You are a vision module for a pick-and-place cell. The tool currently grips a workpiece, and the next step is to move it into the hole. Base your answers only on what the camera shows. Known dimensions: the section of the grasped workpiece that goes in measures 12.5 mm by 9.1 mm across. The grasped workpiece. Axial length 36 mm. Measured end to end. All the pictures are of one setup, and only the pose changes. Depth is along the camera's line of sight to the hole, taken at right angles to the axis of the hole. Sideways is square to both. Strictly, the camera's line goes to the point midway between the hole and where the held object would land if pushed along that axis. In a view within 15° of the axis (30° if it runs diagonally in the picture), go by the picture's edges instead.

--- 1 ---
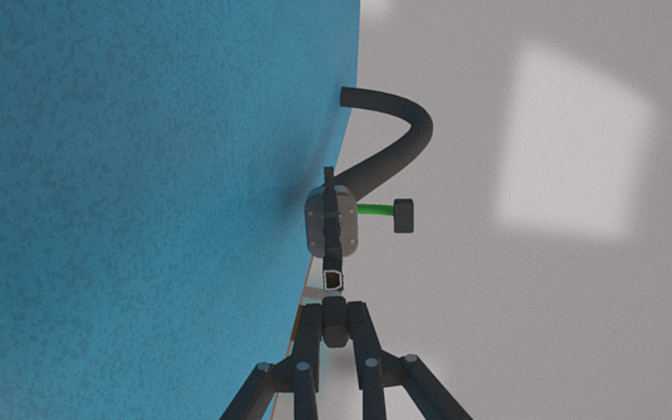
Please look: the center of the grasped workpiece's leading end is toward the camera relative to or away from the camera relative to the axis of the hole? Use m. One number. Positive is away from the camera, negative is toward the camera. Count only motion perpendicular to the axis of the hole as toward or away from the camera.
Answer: 0.0000

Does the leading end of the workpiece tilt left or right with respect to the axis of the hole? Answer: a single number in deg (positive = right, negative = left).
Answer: 0.0

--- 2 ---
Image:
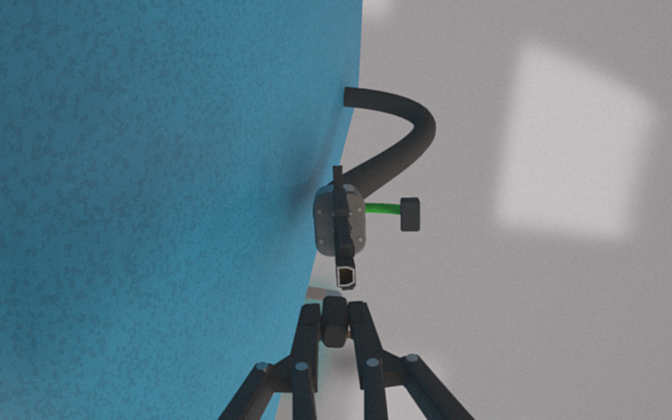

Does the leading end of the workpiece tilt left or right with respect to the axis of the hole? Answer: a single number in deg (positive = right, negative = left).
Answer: 0.1

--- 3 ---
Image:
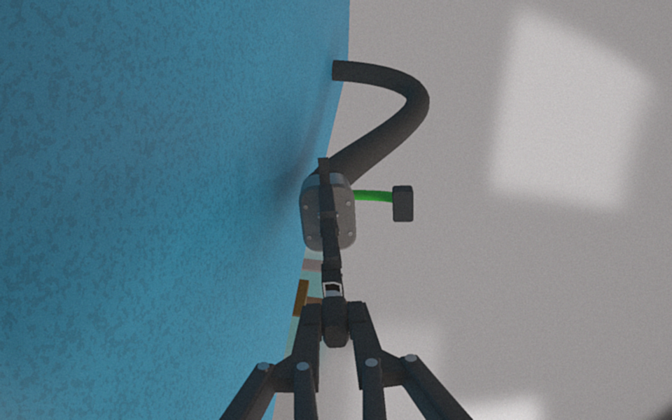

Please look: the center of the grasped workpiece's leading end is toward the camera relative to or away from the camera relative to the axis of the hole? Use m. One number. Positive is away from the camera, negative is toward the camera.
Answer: -0.0045

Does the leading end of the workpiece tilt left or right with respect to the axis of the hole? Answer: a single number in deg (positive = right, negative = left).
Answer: 1.1

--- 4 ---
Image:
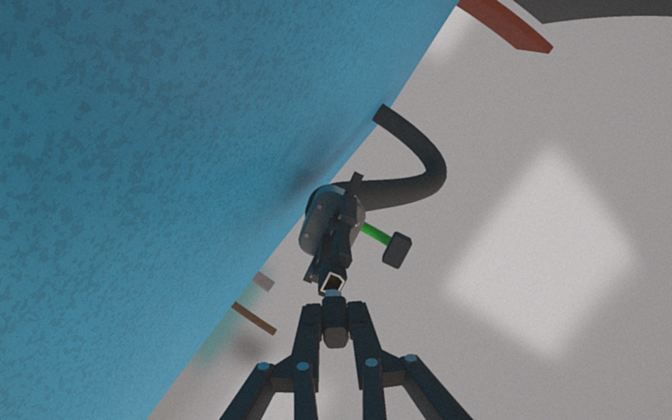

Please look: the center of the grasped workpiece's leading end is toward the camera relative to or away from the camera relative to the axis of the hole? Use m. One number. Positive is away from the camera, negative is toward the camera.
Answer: 0.0000

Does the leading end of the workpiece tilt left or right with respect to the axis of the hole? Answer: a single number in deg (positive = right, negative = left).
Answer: 0.1

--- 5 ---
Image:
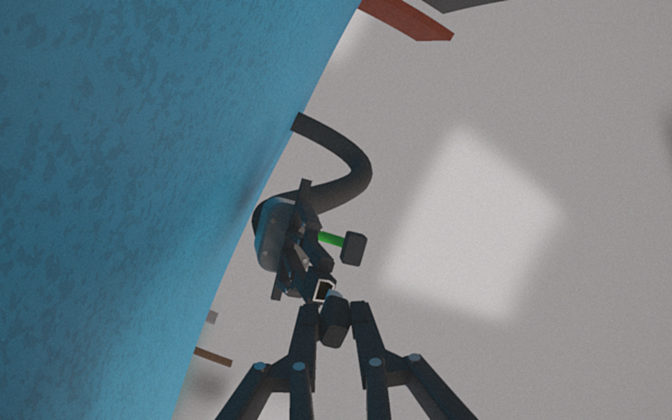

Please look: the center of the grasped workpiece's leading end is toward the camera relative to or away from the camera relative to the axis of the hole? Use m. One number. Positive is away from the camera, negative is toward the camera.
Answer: 0.0012

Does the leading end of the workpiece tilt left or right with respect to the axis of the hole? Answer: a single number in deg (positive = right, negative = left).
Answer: 17.4

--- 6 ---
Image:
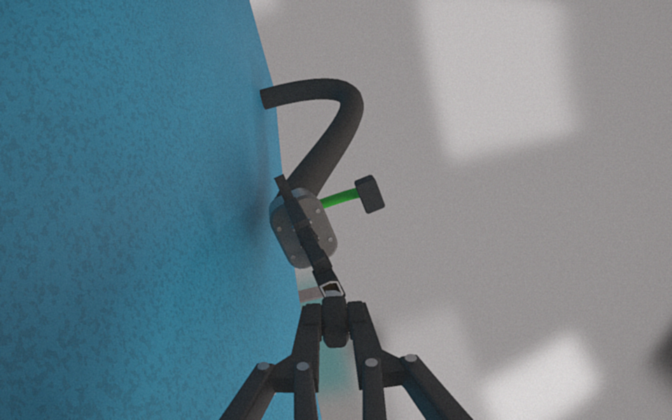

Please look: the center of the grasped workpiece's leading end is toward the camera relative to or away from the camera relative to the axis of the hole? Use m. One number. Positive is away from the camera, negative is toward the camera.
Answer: -0.0015

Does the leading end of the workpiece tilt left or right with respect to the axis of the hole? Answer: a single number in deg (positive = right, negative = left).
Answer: 12.0

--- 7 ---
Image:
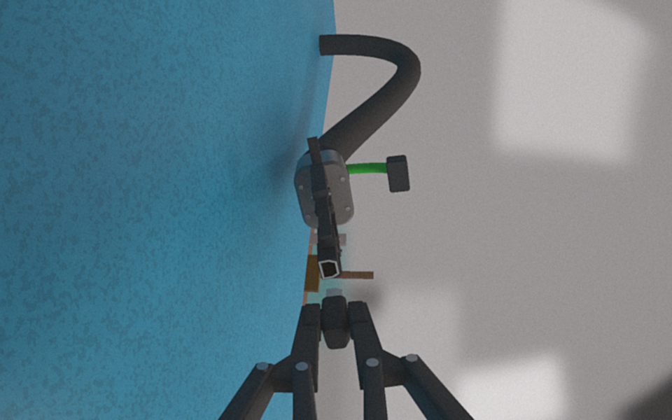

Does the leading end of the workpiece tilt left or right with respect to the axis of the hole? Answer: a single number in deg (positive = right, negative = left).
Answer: 3.8

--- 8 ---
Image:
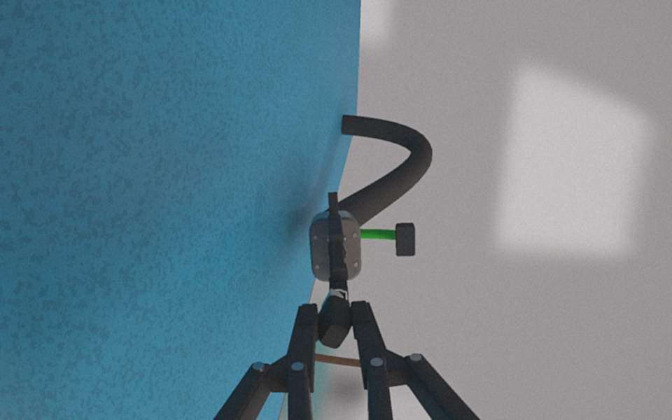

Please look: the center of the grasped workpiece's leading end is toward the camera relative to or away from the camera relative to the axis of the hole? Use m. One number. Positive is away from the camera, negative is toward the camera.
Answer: -0.0130

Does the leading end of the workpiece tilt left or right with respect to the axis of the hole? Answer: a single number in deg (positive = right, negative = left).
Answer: 0.4
